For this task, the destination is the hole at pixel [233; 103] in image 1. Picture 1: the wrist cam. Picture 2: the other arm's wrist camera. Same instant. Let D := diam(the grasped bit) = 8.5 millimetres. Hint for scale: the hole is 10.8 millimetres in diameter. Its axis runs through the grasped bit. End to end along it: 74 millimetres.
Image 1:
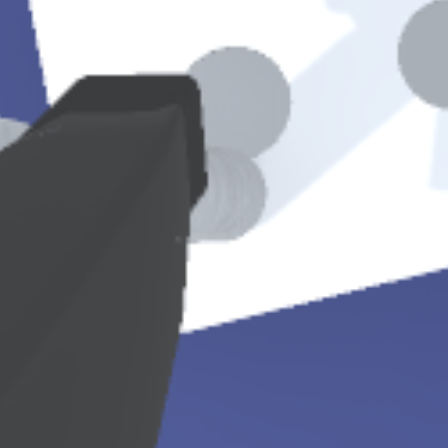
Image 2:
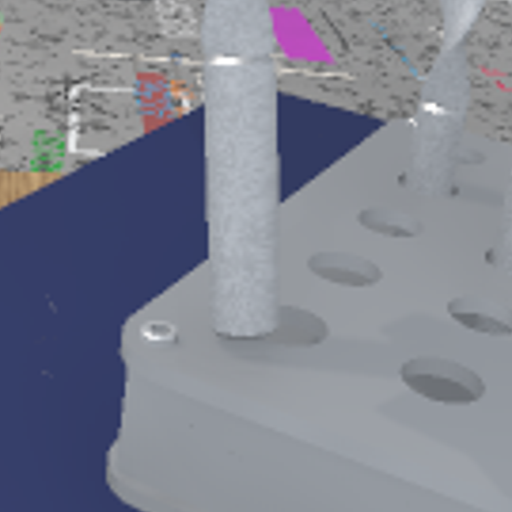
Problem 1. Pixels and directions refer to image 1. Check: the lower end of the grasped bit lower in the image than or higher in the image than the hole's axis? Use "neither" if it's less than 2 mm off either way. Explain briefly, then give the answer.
Leading end at (223, 195), hole at (233, 103)
Gap along the axis ≈ 1.6 mm
Pushed straight in, it lands at (224, 194)
Its miss has a component of 91.0 px down in the image
Scale that way ≈ 10.8 px/mm
Offset = 91.0 / 10.8 = 8.4 mm
Answer: lower
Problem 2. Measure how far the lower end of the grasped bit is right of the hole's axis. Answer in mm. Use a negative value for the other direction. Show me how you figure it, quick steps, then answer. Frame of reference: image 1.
Leading end at (223, 195), hole at (233, 103)
Gap along the axis ≈ 1.6 mm
Pushed straight in, it lands at (224, 194)
Its miss has a component of 7.2 px left
Scale that way ≈ 10.72 px/mm
Offset = 7.2 / 10.72 = 0.7 mm
Answer: -0.7
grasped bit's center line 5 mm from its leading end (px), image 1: (209, 194)
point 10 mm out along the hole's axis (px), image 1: (231, 103)
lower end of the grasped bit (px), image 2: (244, 331)
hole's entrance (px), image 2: (287, 324)
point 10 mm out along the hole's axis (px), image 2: (299, 253)
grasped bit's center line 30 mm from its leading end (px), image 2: (239, 83)
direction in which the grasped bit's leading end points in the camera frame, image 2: [0.07, 0.96, 0.27]
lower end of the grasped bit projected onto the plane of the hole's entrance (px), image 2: (242, 342)
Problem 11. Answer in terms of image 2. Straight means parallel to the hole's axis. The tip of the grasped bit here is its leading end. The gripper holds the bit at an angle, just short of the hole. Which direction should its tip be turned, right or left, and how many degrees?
Left, 10 degrees
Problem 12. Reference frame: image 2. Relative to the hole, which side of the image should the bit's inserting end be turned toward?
Left
